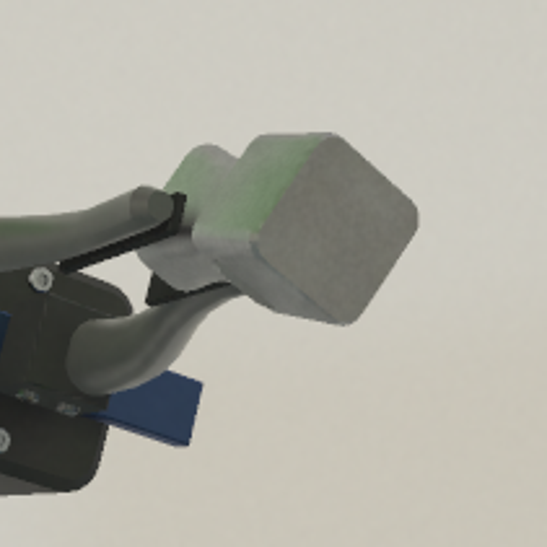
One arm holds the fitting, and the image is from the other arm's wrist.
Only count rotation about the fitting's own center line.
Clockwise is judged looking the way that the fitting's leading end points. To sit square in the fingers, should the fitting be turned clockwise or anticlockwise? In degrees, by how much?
Clockwise, 17°

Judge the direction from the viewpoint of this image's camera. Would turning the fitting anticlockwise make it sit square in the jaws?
Yes

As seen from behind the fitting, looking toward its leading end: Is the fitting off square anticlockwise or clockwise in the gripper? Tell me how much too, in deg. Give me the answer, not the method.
Anticlockwise, 17°

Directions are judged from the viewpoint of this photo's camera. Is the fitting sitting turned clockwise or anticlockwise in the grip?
Clockwise
